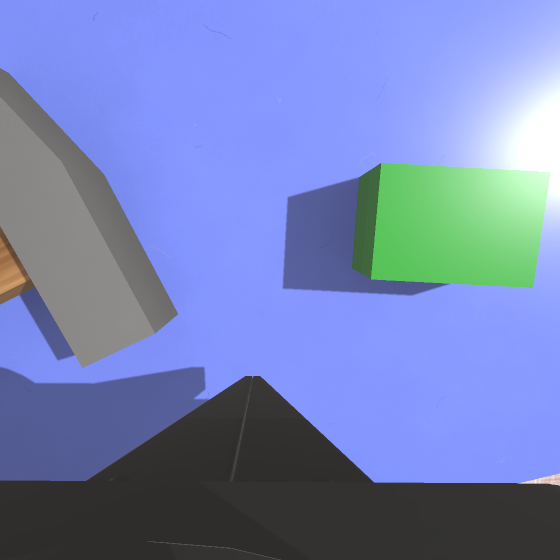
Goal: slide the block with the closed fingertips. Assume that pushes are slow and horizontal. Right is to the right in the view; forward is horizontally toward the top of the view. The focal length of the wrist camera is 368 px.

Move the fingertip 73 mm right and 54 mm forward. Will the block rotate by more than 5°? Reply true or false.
false
